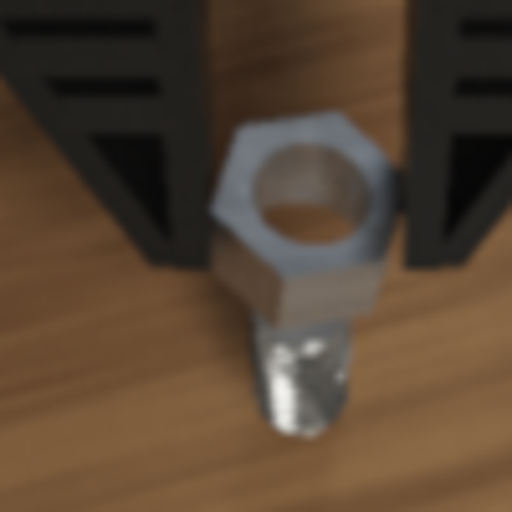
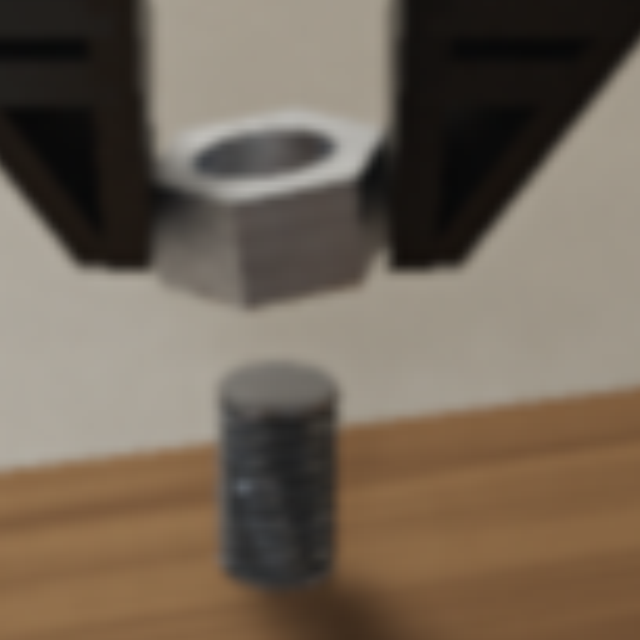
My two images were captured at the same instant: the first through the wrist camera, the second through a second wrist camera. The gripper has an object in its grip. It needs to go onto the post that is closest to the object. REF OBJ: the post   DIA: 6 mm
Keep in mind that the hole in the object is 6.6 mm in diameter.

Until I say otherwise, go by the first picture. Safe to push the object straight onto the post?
Not yet. Tilt the object's back end 6 degrees left, pivoting on its bottom. Then slide it straight on.
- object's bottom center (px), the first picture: (301, 251)
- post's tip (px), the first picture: (300, 306)
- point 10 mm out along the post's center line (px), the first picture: (300, 199)
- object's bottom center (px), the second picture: (276, 264)
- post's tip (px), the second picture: (277, 384)
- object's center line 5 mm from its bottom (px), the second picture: (264, 156)
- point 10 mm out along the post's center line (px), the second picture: (278, 170)
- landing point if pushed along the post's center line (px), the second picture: (276, 382)
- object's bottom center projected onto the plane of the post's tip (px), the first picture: (301, 309)
